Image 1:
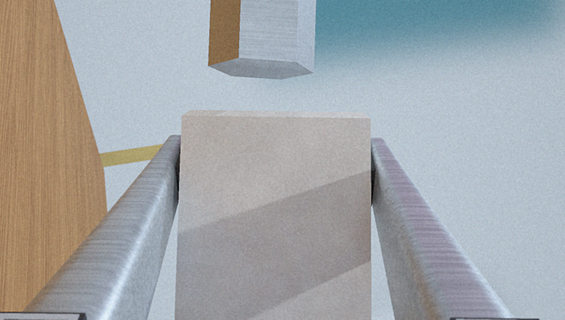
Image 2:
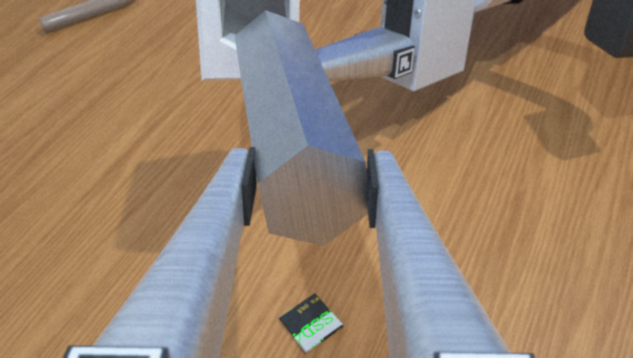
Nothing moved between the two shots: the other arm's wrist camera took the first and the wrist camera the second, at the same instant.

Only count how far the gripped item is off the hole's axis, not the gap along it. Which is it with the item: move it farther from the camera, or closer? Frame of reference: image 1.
Move it farther from the camera, 7.1 mm.

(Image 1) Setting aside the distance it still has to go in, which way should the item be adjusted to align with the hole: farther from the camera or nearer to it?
Farther

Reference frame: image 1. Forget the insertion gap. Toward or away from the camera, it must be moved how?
Away from the camera

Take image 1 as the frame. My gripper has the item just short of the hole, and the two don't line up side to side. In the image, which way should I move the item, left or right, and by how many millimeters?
Right, 7.6 mm

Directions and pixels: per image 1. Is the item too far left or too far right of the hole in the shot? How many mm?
Left, 7.6 mm

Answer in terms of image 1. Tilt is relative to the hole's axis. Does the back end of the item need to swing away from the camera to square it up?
Yes

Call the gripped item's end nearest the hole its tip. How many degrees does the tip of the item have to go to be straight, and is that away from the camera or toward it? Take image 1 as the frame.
4°, toward the camera
